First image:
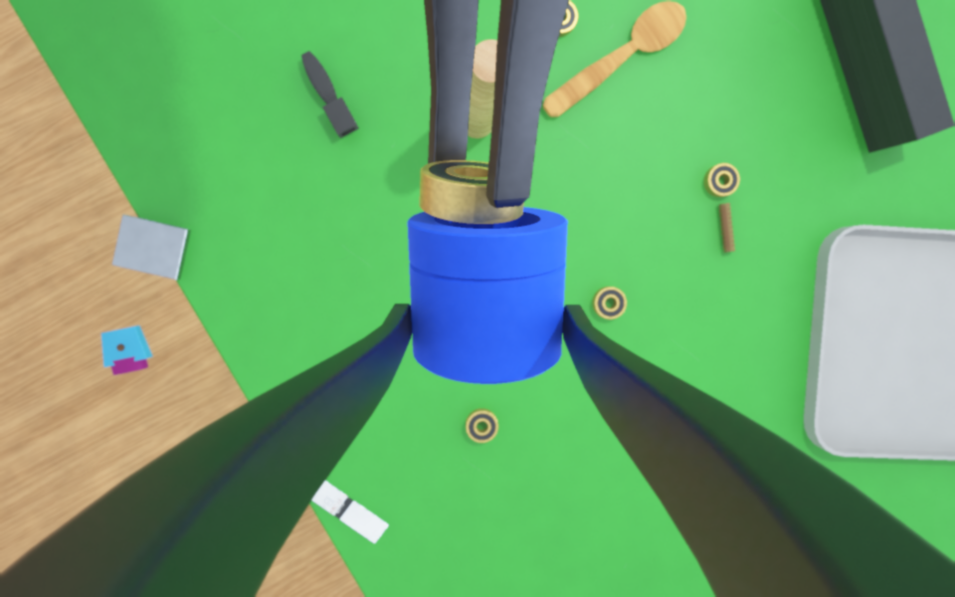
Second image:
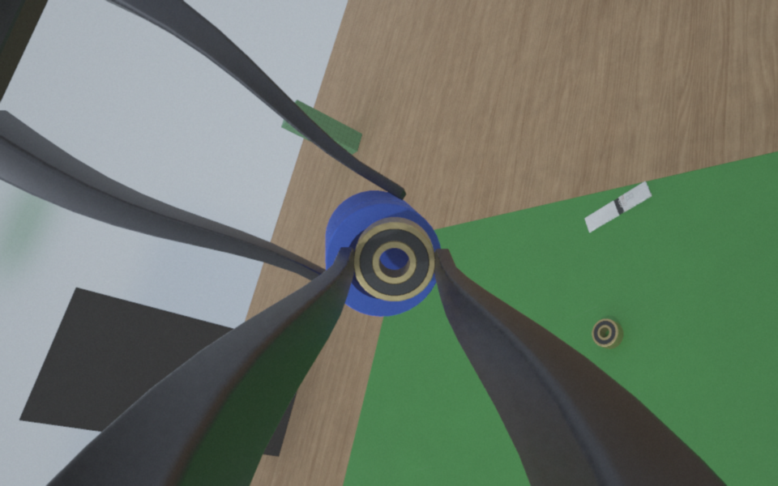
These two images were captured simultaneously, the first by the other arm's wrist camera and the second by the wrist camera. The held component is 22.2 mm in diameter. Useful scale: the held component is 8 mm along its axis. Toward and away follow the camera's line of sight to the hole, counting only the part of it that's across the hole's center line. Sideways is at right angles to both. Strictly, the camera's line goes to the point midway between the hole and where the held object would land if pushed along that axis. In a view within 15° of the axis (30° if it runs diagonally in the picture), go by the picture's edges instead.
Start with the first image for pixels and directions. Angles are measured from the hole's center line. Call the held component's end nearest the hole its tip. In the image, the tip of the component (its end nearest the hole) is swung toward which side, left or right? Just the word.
left
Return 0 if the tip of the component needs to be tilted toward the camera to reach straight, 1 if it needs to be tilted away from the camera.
0
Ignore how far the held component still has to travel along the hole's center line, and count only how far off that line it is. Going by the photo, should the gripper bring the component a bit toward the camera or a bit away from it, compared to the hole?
A bit toward the camera, 0.9 mm.
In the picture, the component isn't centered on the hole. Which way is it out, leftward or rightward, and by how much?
Leftward, 3.4 mm
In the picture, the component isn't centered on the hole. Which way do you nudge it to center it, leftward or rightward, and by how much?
Rightward, 3.4 mm
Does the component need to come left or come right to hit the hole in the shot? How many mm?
Right, 3.4 mm
